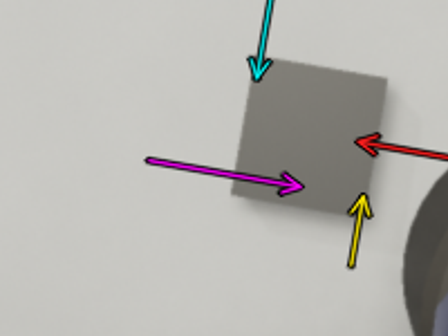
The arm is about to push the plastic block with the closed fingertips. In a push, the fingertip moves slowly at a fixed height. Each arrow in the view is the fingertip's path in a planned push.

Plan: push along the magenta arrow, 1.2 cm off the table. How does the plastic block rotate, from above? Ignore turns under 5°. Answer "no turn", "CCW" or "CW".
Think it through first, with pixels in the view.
The push goes from [148, 160] to [300, 186].
In the view, it goes mostly right.
The center of mass is at [310, 134].
The push's line passes below the center of mass.
Pushing right, below the center of mass, turns it counterclockwise.
Answer: CCW
